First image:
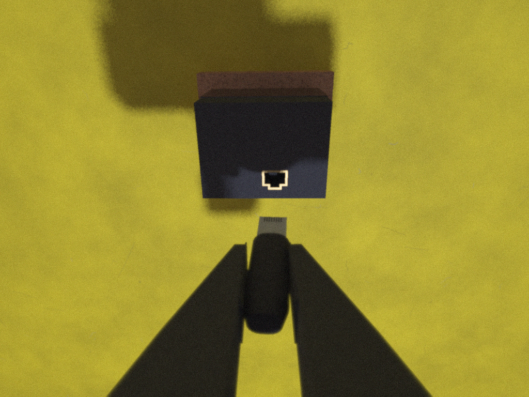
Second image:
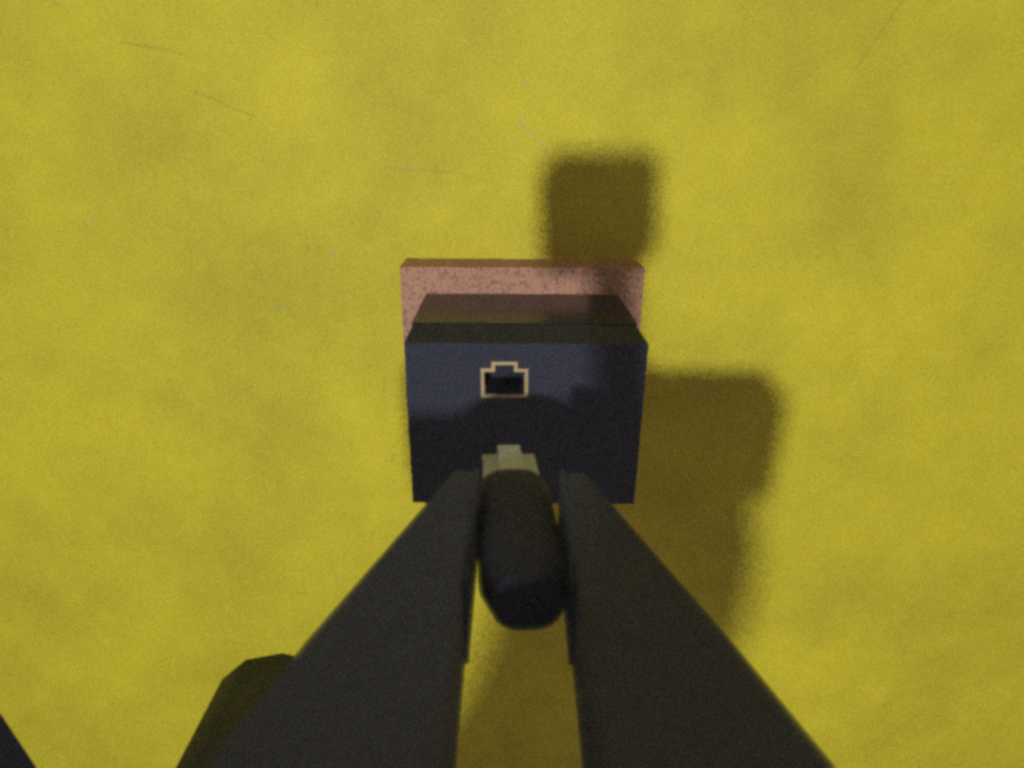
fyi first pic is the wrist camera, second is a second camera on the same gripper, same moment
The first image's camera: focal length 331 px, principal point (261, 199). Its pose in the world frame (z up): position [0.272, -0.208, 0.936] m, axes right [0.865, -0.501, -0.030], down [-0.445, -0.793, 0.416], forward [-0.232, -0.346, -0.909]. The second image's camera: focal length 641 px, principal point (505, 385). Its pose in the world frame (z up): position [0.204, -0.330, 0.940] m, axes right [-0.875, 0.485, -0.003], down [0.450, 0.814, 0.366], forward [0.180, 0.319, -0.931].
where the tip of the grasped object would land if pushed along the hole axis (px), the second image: (507, 382)
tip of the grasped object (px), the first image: (273, 222)
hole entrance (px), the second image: (504, 383)
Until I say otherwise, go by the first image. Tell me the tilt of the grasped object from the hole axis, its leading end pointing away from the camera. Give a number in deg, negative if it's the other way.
-6
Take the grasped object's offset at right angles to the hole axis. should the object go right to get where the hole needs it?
yes
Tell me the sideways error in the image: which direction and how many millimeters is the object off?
Left, 1.1 mm
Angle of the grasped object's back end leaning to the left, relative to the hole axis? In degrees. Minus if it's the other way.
3
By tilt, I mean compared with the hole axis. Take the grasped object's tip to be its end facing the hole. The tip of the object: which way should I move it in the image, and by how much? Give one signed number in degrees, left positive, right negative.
3°
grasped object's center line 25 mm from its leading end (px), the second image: (515, 518)
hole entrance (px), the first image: (274, 178)
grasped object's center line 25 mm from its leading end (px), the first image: (269, 261)
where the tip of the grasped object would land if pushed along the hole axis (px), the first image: (272, 178)
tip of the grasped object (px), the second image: (508, 467)
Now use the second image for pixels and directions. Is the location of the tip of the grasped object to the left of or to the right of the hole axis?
right
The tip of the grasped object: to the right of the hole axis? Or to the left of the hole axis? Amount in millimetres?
right, 1.1 mm
